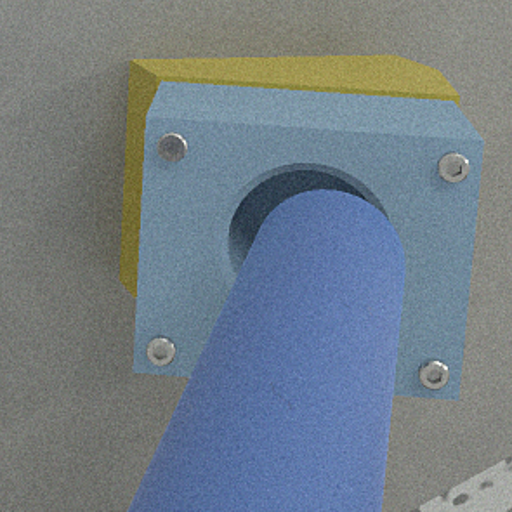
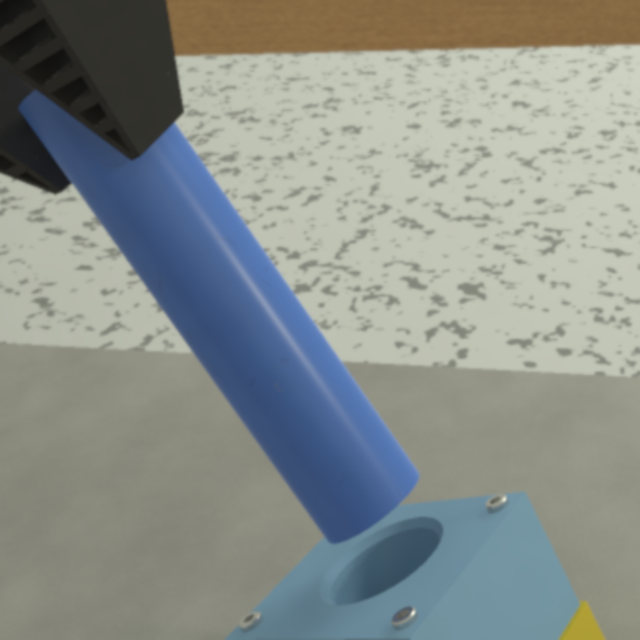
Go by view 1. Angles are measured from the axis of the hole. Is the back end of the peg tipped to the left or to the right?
left

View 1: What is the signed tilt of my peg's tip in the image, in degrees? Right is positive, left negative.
9°

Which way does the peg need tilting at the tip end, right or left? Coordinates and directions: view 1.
Left

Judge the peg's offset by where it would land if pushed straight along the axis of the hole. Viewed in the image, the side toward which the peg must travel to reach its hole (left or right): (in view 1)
Left

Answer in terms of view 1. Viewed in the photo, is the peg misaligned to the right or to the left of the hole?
Right

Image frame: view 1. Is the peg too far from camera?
No

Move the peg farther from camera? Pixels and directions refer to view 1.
Yes

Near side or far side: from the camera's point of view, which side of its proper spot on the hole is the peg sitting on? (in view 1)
Near side
